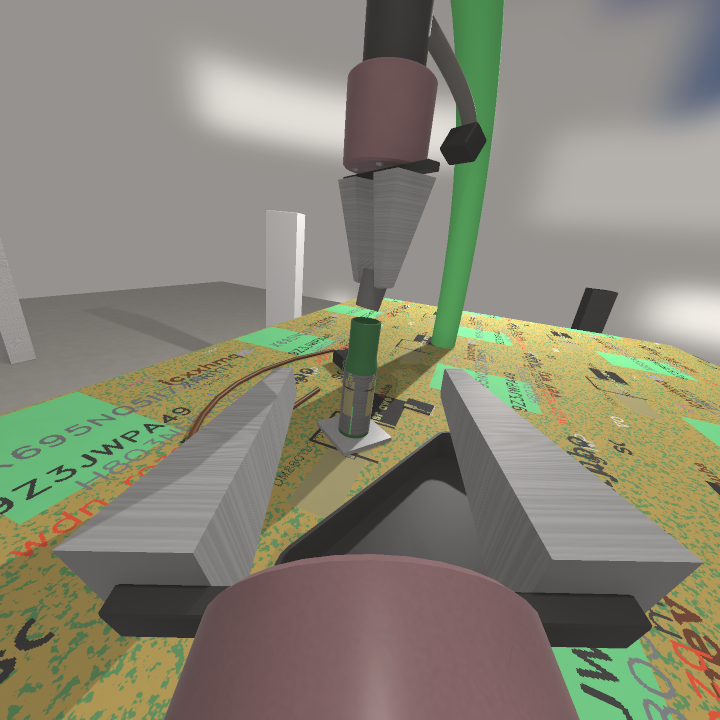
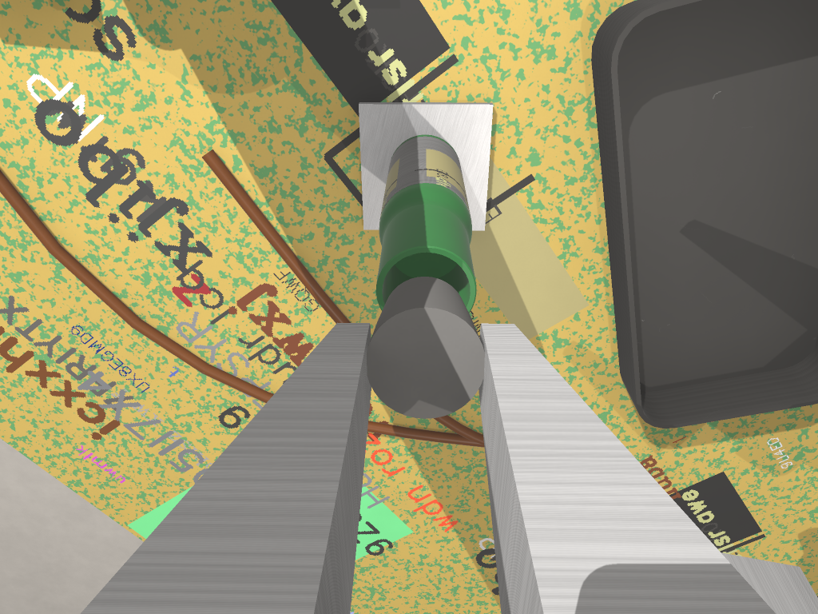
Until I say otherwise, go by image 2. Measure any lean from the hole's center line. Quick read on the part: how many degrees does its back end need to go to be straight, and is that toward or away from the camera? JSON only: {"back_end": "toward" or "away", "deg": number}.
{"back_end": "away", "deg": 12.0}

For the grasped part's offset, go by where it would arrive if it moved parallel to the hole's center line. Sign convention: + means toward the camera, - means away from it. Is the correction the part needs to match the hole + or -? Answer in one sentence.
The correction is +.
